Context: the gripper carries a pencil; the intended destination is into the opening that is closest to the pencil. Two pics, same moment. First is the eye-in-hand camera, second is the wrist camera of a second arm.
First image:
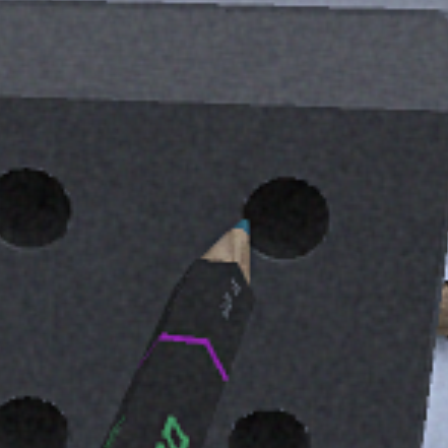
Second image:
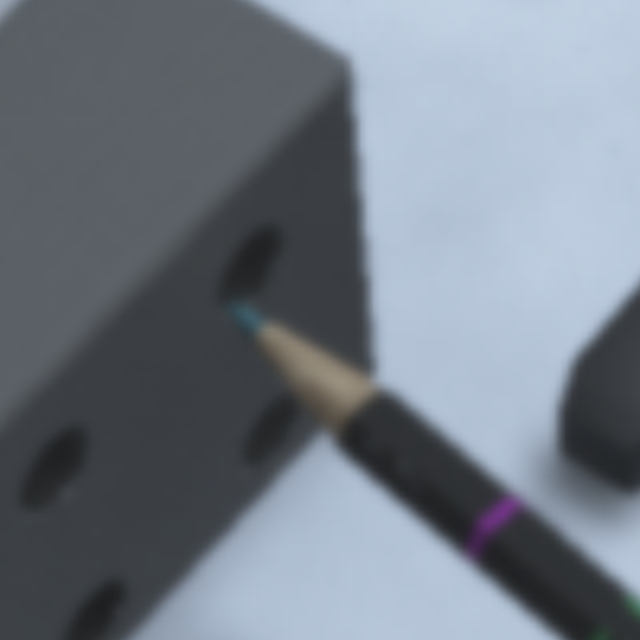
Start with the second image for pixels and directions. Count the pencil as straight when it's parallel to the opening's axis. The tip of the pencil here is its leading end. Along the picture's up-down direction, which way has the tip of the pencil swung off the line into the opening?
Upward

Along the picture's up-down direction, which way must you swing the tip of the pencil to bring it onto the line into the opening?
Downward

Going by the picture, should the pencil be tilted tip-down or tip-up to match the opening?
tip-down

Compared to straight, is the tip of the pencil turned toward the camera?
No

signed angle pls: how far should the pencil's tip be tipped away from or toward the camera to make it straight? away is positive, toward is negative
-3°

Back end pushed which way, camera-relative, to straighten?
Away from the camera.

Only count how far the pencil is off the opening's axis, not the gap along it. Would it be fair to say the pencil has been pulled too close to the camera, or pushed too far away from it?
pulled

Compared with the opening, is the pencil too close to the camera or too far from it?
Too close

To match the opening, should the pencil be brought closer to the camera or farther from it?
Farther

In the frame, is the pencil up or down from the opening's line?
It's down from the line in the frame.

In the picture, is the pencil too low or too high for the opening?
It's too low in the picture.

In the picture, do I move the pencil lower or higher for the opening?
Move it higher in the picture.
